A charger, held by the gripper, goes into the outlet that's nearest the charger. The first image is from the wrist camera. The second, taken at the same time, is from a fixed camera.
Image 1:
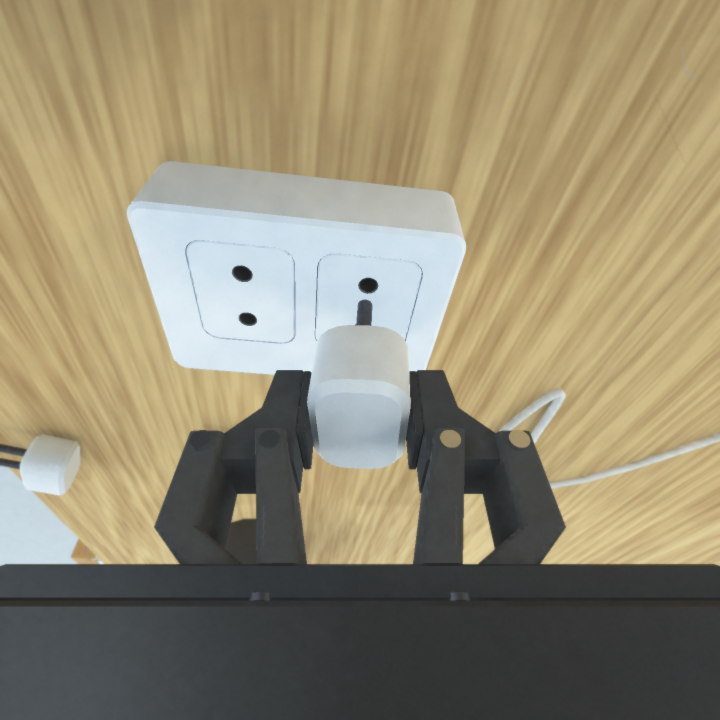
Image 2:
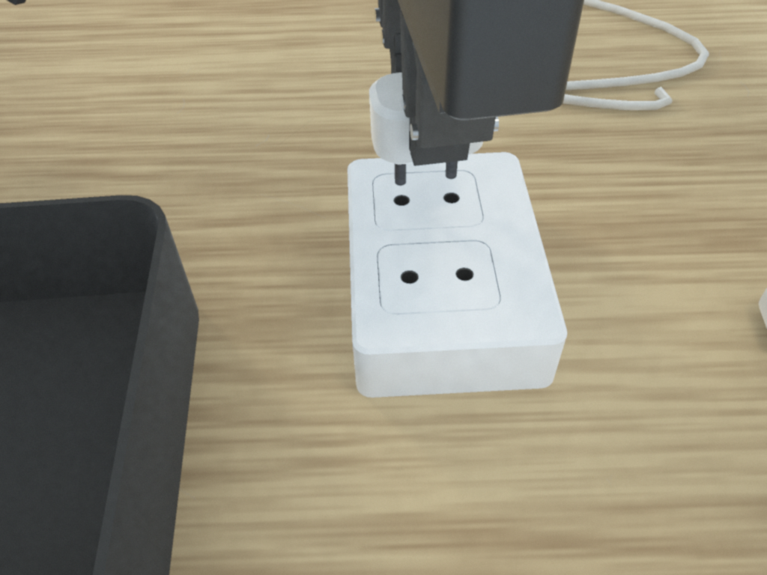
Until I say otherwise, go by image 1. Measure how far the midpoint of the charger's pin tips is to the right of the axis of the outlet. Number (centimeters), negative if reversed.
+0.01
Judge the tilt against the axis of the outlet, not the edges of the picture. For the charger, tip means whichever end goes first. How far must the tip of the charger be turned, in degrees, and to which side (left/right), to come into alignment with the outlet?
2 degrees, left
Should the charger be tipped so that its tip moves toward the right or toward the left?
Its tip should move toward the left.
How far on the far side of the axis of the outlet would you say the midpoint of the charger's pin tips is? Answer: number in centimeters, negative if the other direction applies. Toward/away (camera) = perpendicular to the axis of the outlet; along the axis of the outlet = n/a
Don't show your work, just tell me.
-0.06
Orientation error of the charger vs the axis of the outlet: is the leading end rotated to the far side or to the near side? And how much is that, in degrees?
far side, 1°
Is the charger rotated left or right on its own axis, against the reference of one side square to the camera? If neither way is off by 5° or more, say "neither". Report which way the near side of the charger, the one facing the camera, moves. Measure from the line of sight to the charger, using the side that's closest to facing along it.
neither
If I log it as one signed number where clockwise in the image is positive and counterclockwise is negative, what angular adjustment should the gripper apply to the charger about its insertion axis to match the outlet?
6°
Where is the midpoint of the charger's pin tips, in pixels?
(364, 327)
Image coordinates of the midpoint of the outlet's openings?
(364, 308)
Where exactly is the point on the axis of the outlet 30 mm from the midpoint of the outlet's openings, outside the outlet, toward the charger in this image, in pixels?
(364, 378)
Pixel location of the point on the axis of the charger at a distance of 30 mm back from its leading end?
(360, 403)
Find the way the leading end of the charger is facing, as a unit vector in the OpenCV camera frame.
[0.05, -0.73, 0.68]
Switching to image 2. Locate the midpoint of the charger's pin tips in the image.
(425, 179)
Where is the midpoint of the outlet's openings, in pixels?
(426, 199)
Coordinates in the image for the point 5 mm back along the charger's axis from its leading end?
(426, 169)
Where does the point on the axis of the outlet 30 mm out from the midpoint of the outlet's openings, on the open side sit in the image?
(429, 134)
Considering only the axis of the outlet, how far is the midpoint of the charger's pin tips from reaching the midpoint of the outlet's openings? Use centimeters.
0.97 cm
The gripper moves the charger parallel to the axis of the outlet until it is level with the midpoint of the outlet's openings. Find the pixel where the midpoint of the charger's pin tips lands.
(425, 199)
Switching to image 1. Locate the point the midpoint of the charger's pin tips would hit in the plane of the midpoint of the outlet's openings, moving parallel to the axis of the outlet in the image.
(365, 307)
